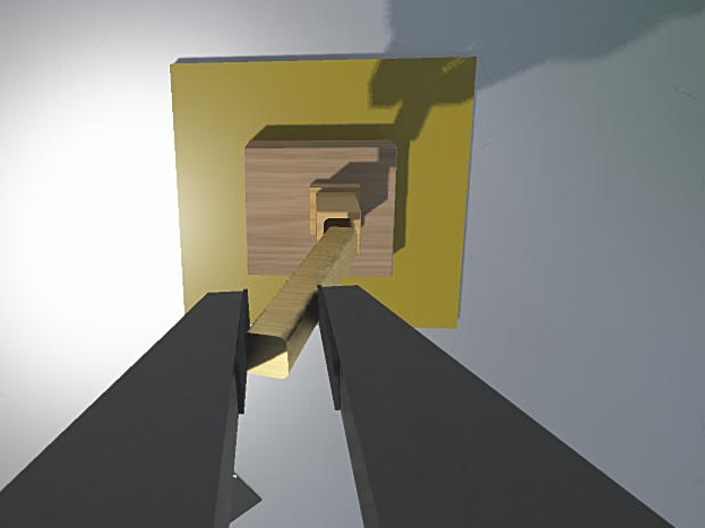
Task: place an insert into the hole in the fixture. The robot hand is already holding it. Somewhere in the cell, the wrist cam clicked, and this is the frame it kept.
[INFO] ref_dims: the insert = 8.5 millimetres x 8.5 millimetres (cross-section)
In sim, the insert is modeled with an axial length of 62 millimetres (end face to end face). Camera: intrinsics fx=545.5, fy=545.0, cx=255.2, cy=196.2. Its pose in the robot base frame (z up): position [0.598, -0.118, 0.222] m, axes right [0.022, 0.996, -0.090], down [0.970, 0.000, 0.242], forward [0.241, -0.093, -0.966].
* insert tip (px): (342, 241)
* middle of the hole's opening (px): (338, 232)
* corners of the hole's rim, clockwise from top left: (323, 218), (354, 218), (354, 247), (323, 247)
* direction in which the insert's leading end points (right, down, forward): [0.37, -0.26, 0.89]
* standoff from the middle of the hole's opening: 17.2 mm
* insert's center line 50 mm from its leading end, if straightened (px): (358, 324)
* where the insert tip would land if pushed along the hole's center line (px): (339, 223)

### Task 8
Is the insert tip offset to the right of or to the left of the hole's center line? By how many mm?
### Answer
right, 0.6 mm

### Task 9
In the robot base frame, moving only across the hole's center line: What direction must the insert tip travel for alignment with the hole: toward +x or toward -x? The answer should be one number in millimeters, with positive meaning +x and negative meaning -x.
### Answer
3.0

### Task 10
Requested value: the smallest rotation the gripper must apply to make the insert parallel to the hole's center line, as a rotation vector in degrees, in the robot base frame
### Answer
[-16, -2, 0]

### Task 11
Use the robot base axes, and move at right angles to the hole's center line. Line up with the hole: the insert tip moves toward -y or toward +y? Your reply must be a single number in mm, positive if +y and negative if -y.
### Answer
0.0

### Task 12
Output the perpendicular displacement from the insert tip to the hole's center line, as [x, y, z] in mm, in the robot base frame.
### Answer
[3.0, 0.0, 0.0]

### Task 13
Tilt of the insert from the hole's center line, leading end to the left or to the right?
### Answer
right

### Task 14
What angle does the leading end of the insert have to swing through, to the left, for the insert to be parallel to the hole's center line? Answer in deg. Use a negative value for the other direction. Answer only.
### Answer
16

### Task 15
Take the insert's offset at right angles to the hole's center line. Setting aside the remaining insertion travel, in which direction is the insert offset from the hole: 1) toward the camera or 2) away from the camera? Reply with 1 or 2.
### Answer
1

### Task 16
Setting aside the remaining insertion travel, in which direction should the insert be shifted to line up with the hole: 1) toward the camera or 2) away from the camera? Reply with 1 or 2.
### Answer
2

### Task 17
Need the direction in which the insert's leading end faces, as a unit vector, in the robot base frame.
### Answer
[-0.03, 0.28, -0.96]
